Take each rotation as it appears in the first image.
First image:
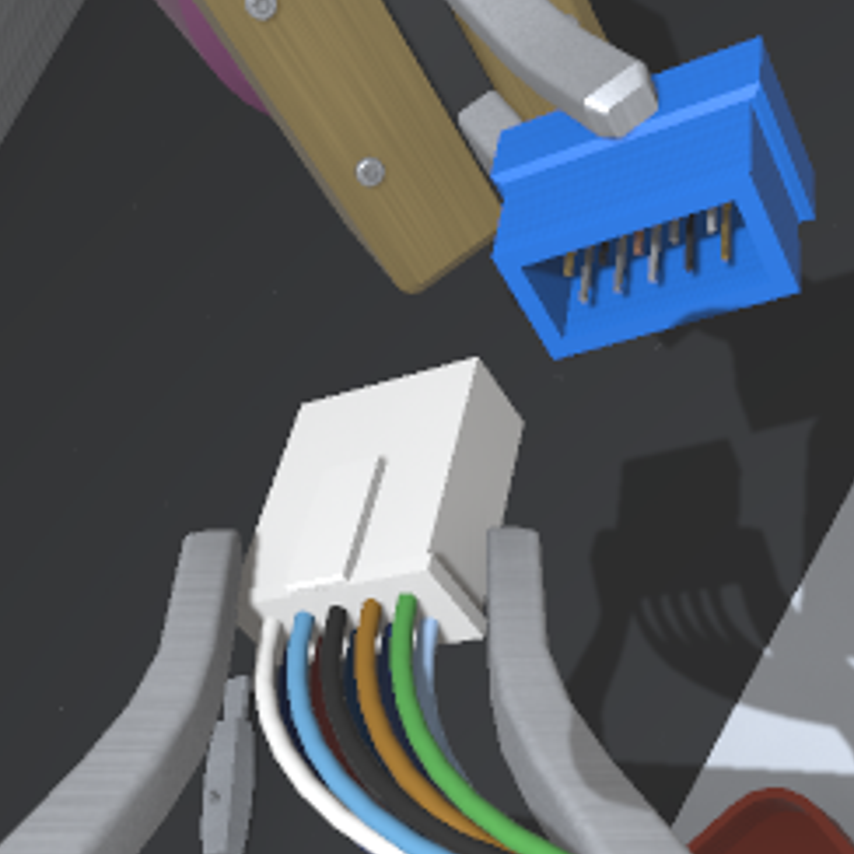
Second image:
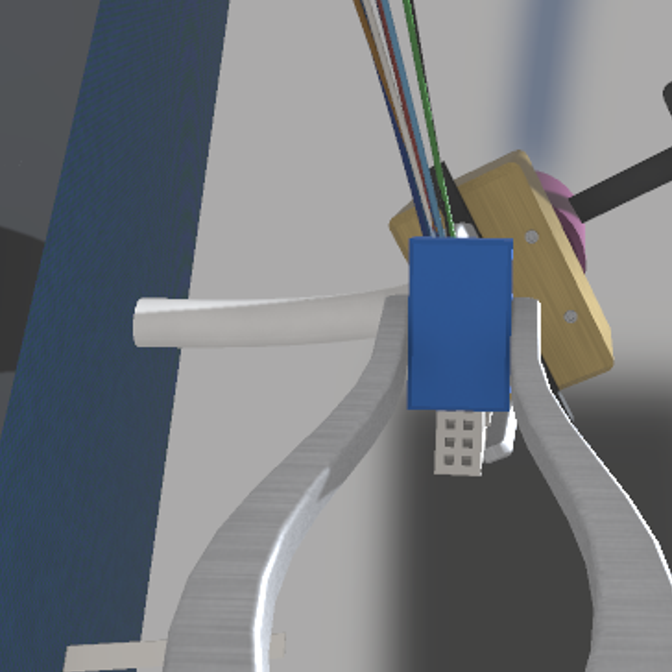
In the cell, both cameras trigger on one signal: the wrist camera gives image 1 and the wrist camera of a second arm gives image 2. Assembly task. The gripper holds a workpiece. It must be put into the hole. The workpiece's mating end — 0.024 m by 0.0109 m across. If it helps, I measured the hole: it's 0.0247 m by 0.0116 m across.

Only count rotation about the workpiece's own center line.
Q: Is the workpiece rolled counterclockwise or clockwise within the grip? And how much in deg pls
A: 29° counterclockwise
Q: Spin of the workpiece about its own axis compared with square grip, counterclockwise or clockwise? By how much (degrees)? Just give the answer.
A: 29° counterclockwise
